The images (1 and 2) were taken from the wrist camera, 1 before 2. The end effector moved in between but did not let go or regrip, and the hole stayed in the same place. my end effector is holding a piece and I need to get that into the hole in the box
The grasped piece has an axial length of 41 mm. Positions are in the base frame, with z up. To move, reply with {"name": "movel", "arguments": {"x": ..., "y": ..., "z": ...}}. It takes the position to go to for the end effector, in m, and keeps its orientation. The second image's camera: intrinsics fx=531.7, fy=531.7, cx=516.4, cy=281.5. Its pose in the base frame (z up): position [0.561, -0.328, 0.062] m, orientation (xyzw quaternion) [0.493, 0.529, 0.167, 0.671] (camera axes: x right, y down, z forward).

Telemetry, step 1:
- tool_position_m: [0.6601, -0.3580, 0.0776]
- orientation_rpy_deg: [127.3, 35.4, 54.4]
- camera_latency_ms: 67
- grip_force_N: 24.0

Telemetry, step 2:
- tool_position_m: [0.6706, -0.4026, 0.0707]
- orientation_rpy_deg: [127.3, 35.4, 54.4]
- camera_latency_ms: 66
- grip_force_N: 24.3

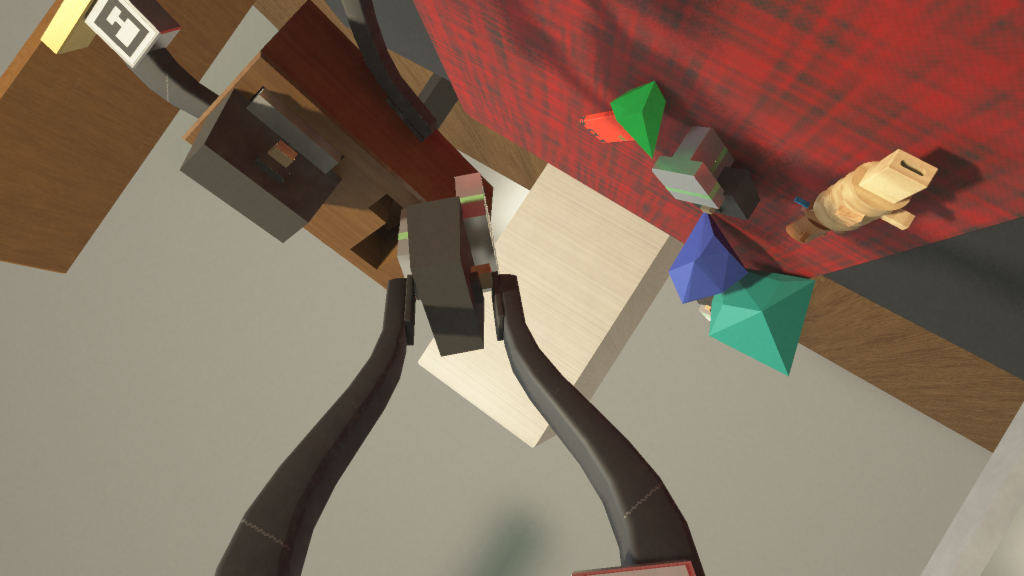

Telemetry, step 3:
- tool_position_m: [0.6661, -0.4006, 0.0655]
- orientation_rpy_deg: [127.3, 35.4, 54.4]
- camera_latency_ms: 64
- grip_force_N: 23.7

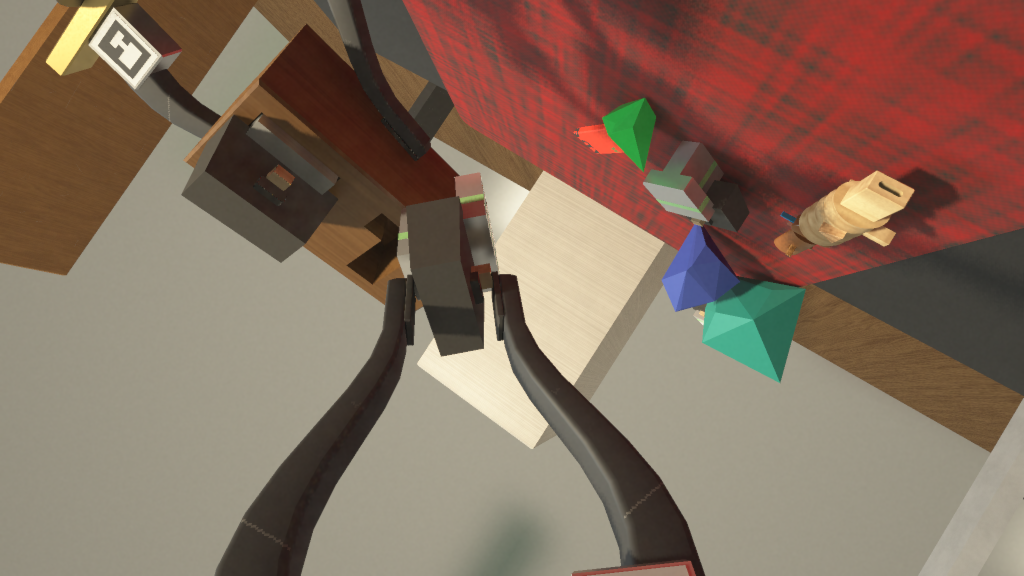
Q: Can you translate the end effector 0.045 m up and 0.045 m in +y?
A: {"name": "movel", "arguments": {"x": 0.6661, "y": -0.3556, "z": 0.1105}}
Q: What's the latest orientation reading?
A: [127.3, 35.4, 54.4]
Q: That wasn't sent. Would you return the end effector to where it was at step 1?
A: {"name": "movel", "arguments": {"x": 0.6601, "y": -0.3580, "z": 0.0776}}
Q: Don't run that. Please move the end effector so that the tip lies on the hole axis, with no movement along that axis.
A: {"name": "movel", "arguments": {"x": 0.6734, "y": -0.4166, "z": 0.0874}}
